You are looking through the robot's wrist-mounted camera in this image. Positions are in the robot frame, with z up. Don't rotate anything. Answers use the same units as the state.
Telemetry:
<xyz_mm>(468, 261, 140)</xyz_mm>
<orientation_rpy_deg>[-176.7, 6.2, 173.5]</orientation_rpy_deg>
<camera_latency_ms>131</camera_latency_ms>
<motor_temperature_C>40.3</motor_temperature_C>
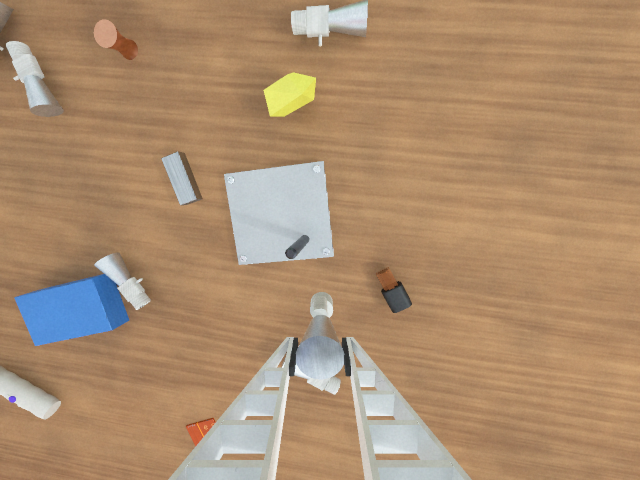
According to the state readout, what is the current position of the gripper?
(468, 261, 140)
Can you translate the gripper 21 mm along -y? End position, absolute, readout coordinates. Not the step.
(468, 240, 140)
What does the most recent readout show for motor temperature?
40.3 C
